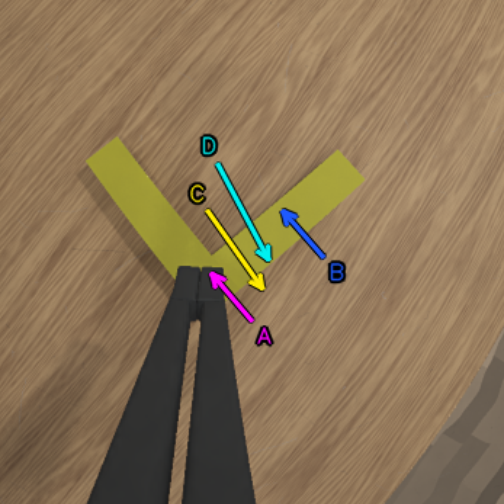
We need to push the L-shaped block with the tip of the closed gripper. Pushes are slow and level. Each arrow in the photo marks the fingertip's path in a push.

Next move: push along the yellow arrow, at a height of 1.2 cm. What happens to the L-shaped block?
It slides along with almost no turn.
